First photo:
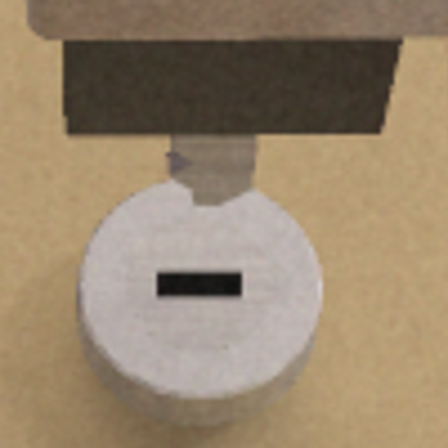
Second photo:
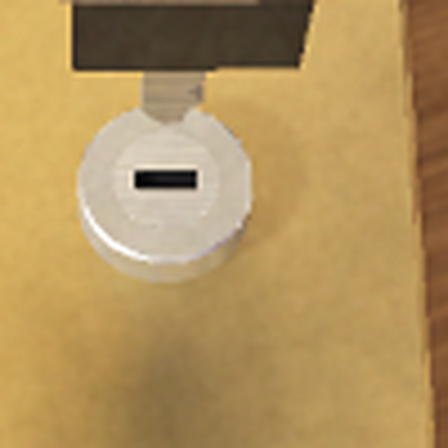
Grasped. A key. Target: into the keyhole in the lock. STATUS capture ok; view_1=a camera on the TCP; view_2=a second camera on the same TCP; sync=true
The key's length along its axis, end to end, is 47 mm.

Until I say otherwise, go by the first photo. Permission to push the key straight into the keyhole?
Yes. It's lined up and straight, so guide it straight in.
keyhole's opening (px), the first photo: x=199, y=284
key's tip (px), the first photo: x=207, y=194
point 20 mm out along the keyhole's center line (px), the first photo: x=208, y=179
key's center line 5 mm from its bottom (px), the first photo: x=209, y=166
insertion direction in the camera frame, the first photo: [-0.01, 0.31, 0.95]
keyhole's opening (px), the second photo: x=166, y=180
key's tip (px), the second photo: x=171, y=116
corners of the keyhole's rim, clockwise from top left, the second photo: x=135, y=171, x=196, y=170, x=197, y=189, x=135, y=190
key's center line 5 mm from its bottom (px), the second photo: x=173, y=95
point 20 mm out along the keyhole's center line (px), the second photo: x=172, y=105
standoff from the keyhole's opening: 17.3 mm
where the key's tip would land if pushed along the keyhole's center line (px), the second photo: x=166, y=180
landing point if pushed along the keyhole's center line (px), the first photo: x=199, y=284
